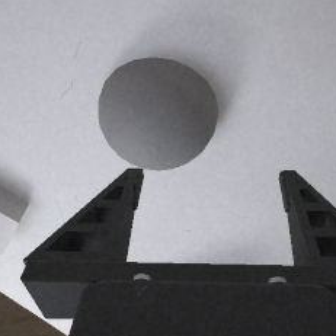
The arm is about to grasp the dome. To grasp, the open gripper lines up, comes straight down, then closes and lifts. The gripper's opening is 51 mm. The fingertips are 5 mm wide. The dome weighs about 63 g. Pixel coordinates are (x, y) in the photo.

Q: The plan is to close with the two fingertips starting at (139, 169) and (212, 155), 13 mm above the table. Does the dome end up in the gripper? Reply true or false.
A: false
